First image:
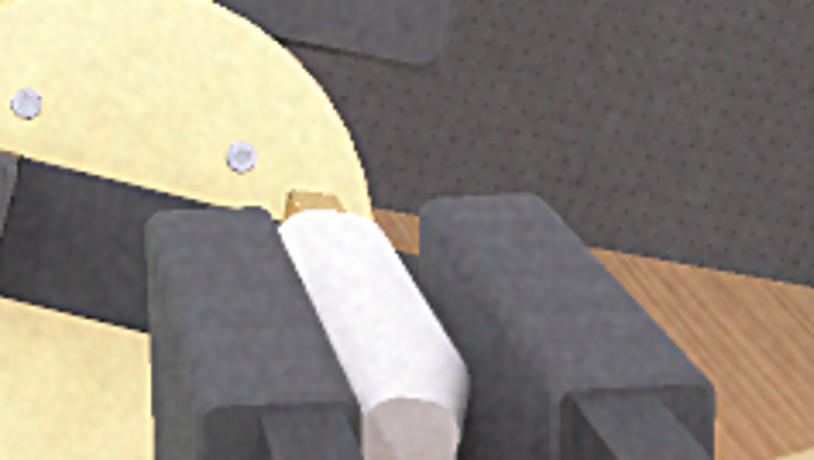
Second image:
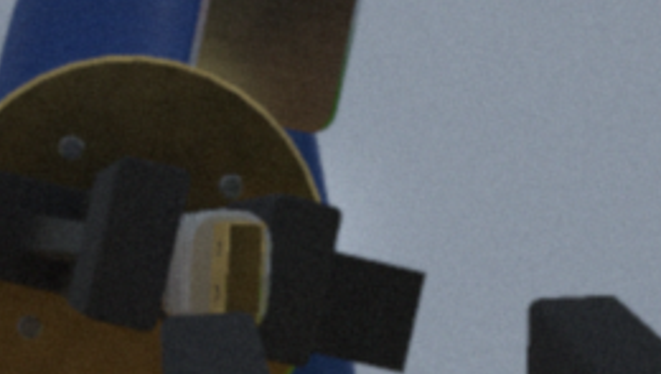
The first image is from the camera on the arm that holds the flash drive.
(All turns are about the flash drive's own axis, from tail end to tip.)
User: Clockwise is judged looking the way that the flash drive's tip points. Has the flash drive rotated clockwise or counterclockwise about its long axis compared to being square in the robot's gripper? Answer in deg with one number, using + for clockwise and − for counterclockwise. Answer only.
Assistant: 10.0

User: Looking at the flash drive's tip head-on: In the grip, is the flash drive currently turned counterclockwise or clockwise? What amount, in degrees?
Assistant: Counterclockwise, 10.0°

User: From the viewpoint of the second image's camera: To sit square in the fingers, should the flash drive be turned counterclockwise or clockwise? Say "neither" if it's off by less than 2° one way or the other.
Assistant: Clockwise
